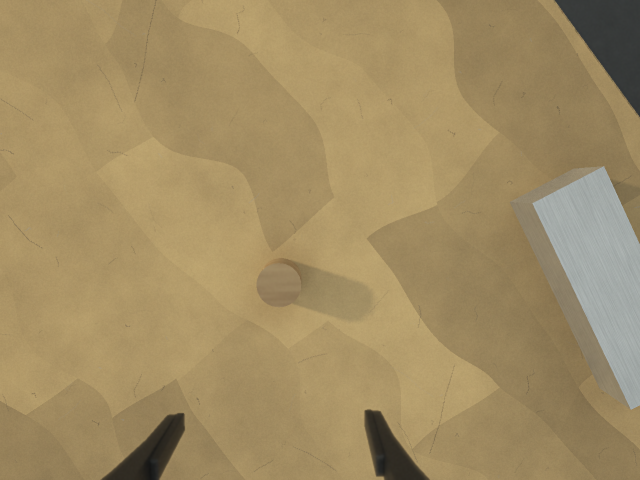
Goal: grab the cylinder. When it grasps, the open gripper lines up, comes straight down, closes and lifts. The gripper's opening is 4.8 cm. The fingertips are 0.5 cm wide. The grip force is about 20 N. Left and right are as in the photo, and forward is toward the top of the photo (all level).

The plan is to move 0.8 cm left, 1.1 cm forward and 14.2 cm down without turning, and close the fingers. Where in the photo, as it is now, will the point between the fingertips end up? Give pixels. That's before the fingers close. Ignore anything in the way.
(277, 282)

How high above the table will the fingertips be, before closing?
1.4 cm

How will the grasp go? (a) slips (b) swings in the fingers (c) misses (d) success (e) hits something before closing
d
